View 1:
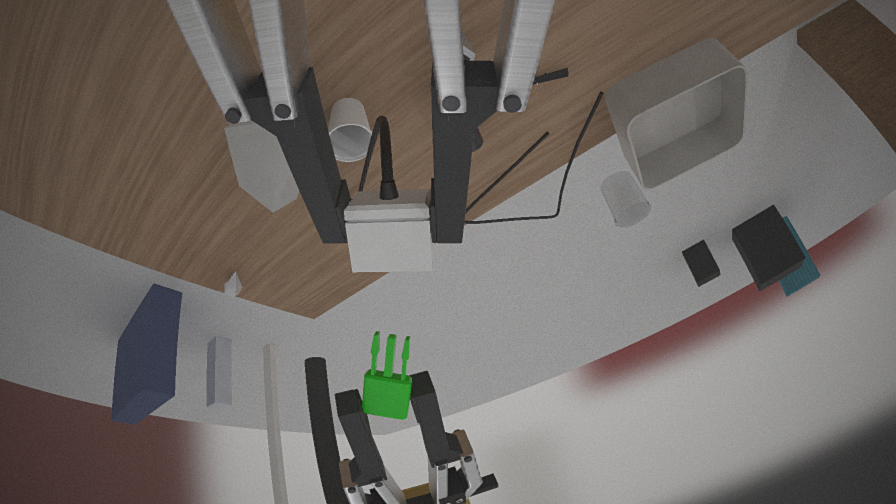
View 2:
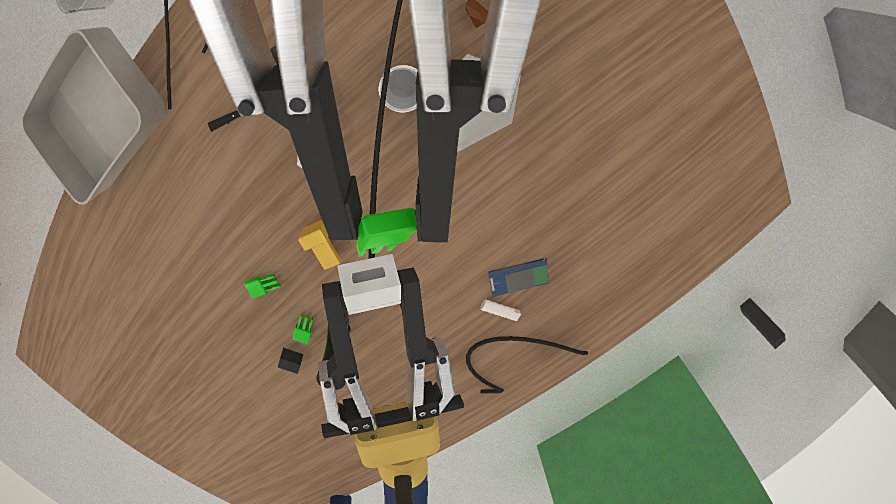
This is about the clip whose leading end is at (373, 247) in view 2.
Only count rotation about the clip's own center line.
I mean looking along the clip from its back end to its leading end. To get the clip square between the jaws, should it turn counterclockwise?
No
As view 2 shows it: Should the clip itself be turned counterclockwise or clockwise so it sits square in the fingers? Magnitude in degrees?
Clockwise, 17°
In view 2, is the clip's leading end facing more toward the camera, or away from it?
Away
